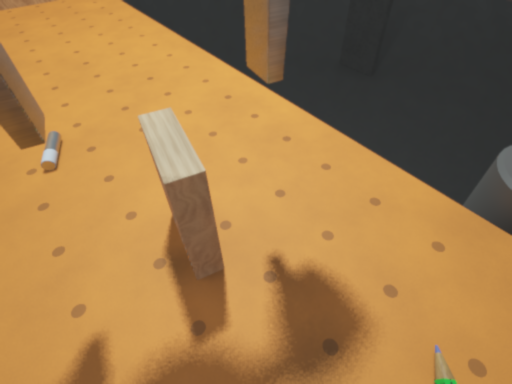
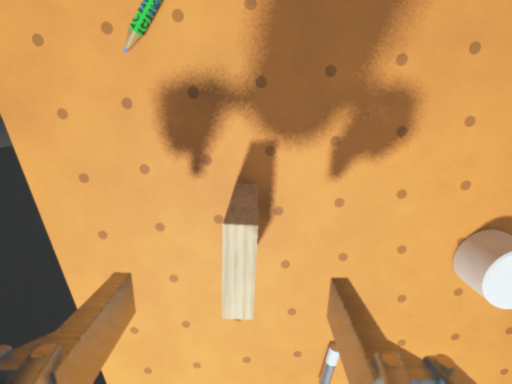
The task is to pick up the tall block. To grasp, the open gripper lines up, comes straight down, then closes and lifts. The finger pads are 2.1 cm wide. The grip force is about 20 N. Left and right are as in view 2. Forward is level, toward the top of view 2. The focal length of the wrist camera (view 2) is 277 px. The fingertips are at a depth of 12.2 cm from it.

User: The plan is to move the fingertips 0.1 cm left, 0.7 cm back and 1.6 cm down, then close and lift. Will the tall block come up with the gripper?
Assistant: No.
